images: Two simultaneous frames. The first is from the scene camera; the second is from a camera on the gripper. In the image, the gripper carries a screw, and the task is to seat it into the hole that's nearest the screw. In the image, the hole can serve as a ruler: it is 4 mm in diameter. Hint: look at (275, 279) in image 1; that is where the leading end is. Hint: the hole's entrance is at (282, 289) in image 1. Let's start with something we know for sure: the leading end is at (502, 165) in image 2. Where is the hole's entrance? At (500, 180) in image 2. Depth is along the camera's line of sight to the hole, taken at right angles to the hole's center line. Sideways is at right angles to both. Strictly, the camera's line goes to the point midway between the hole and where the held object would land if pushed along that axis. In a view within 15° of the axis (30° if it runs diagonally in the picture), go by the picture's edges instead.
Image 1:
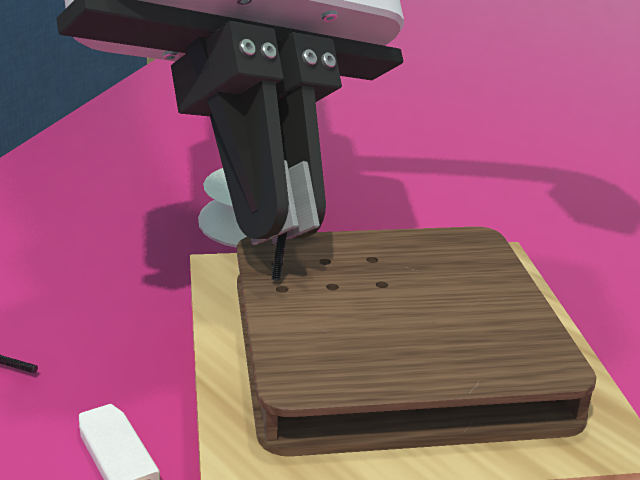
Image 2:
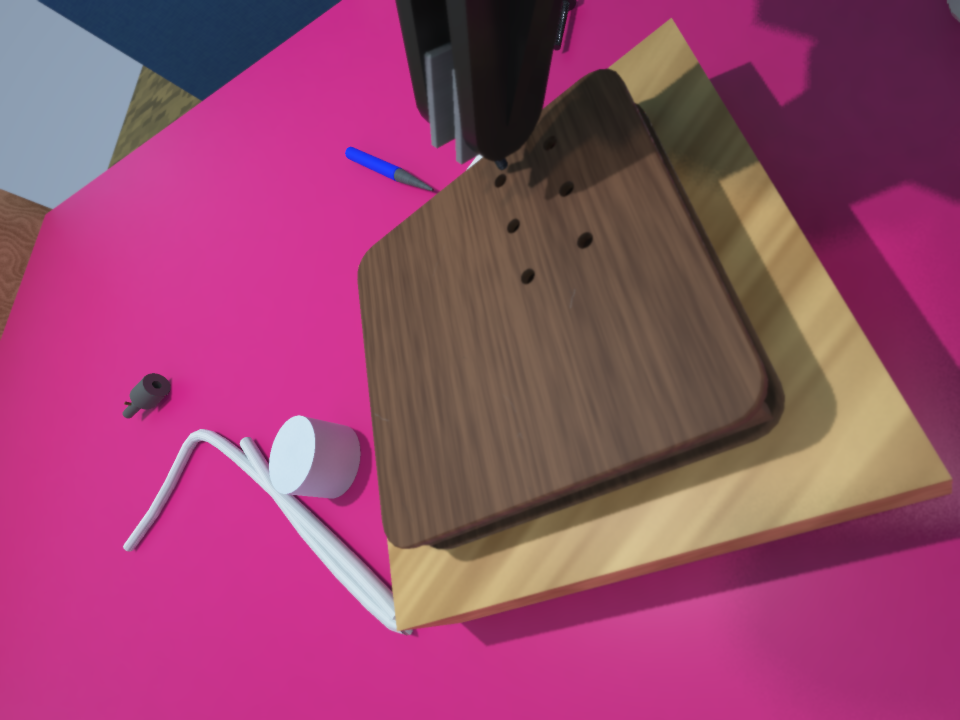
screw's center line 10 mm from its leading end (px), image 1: (280, 248)
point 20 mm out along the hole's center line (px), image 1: (283, 232)
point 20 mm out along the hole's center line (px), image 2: (449, 138)
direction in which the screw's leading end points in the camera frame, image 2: [0.35, 0.23, 0.91]
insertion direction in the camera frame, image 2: [0.63, 0.26, 0.73]
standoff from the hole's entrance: 2.0 mm
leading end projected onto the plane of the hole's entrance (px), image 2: (507, 169)
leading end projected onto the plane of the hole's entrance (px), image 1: (275, 284)
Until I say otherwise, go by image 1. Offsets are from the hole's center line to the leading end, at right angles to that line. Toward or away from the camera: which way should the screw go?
Toward the camera
